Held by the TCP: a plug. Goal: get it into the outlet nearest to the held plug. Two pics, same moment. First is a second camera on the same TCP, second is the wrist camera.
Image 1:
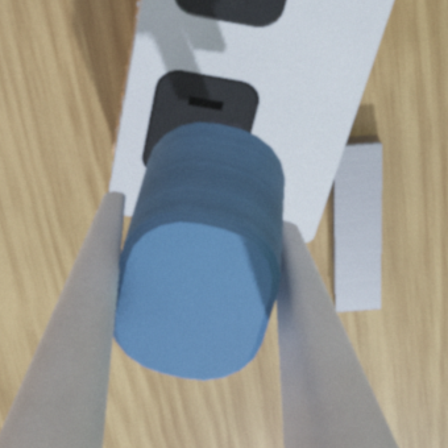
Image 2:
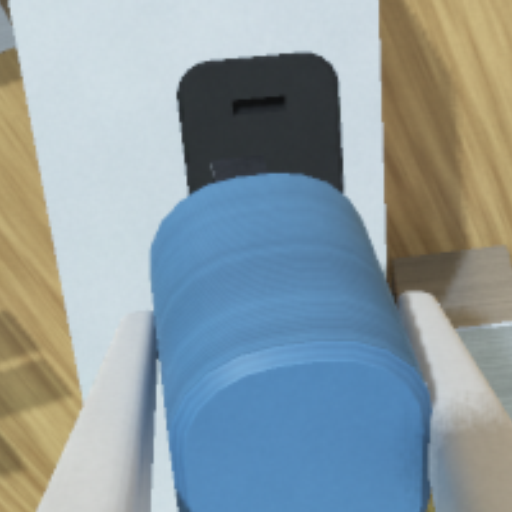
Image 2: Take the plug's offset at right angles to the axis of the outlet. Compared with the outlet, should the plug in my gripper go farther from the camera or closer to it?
It should go closer to the camera.
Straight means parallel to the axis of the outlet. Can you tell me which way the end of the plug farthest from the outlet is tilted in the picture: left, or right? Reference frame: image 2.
Right
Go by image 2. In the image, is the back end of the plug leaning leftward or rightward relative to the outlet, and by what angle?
Rightward, 6°
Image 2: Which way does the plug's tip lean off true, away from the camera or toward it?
Toward
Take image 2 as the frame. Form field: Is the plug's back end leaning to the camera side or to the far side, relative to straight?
The back end leans 6° to the far side.
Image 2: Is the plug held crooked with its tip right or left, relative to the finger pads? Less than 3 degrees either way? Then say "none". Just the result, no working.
left
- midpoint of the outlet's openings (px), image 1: (199, 130)
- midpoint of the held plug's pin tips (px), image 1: (218, 152)
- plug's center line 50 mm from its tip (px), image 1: (192, 303)
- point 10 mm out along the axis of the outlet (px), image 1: (198, 158)
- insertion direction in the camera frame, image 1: [0.01, -0.62, 0.78]
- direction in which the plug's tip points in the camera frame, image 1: [0.09, -0.51, 0.86]
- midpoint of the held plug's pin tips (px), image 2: (240, 206)
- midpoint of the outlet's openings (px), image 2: (262, 151)
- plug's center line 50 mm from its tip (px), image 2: (305, 482)
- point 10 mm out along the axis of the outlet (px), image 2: (264, 182)
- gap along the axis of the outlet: 10.7 mm
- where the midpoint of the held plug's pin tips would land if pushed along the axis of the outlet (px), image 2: (240, 172)
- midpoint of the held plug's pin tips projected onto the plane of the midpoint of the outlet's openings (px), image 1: (218, 121)
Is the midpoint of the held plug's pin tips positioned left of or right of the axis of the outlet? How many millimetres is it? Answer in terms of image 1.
right, 3.7 mm
